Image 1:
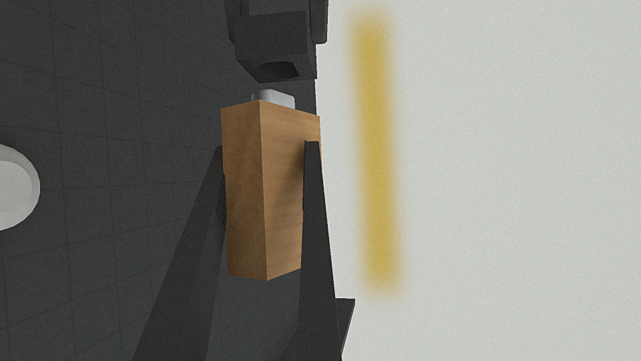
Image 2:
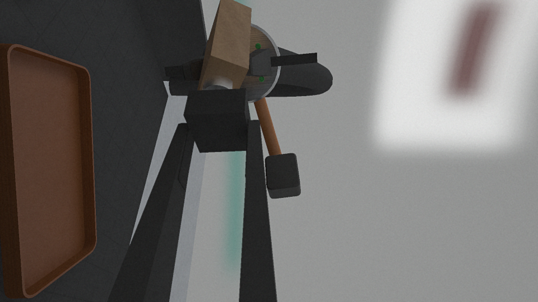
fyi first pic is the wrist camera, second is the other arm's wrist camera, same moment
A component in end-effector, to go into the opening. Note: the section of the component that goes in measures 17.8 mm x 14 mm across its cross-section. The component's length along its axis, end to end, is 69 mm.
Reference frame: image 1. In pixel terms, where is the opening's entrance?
(281, 70)
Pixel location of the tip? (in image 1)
(273, 95)
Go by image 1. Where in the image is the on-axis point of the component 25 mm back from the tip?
(275, 156)
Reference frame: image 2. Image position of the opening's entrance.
(223, 110)
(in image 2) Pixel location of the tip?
(218, 97)
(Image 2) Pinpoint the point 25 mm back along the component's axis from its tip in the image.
(222, 67)
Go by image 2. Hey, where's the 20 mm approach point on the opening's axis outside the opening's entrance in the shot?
(226, 84)
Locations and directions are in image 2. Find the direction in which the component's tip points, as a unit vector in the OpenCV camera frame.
[0.03, 0.81, -0.59]
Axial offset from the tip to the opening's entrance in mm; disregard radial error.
9.8 mm
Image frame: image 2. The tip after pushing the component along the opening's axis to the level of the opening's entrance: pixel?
(216, 110)
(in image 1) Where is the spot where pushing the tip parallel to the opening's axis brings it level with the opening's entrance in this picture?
(272, 71)
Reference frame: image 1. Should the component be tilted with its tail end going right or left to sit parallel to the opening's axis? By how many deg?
0 degrees
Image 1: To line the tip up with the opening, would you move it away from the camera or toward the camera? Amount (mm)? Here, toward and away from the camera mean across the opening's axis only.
0.6 mm toward
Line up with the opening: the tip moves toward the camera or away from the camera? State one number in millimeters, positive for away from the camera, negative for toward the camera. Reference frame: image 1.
-0.6
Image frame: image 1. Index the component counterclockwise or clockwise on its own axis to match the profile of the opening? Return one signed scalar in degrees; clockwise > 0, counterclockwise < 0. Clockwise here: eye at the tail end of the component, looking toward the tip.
27
